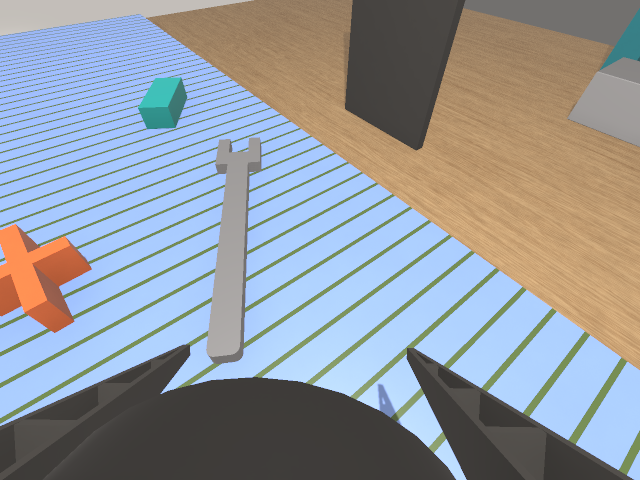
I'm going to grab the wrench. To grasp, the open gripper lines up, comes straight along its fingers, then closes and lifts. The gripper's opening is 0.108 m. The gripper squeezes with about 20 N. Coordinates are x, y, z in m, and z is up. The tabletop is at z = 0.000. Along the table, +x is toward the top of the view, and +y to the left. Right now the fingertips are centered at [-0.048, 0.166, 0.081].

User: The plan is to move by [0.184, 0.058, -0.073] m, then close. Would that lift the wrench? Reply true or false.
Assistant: true

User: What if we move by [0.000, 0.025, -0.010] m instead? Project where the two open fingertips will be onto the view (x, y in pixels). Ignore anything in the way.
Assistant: [148, 357] and [355, 360]

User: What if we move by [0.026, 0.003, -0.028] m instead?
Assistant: [209, 326] and [383, 329]

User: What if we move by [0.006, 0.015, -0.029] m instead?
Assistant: [182, 358] and [367, 361]

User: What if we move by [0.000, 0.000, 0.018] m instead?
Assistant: [177, 334] and [415, 337]

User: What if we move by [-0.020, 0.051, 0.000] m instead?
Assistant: [65, 393] and [303, 397]

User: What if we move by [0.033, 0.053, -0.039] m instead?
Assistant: [142, 323] and [305, 325]

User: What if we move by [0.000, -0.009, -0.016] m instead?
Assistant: [215, 361] and [417, 364]

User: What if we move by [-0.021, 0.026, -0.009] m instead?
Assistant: [128, 400] and [355, 404]
